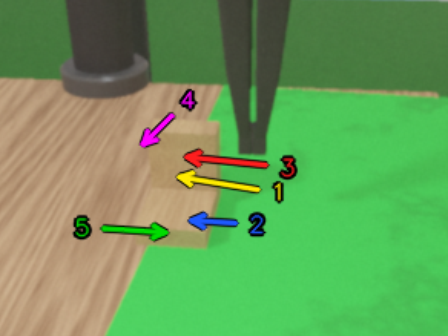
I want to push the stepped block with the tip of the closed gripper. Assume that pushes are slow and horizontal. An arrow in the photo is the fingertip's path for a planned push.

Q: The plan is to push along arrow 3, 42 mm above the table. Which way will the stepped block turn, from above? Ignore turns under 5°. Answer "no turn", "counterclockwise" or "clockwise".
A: no turn
